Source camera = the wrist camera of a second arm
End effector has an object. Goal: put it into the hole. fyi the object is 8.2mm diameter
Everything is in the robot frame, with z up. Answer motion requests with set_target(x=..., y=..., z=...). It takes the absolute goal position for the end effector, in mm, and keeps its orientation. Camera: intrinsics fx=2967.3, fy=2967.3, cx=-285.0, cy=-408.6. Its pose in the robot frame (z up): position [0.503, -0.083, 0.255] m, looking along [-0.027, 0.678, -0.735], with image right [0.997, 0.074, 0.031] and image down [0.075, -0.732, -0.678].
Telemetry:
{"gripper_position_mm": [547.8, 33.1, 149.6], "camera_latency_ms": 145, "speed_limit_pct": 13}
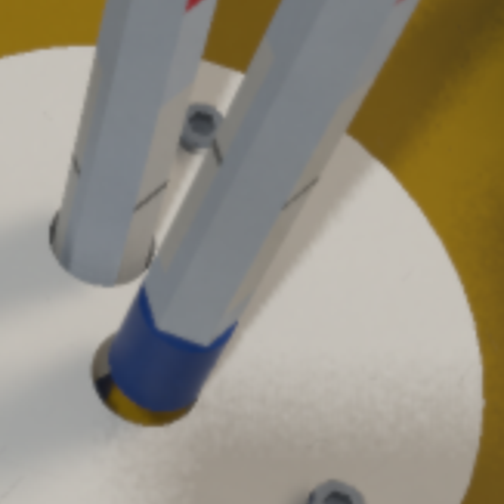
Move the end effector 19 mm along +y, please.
set_target(x=547.8, y=52.1, z=149.6)
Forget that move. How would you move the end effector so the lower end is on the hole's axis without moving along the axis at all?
set_target(x=547.2, y=32.8, z=149.6)
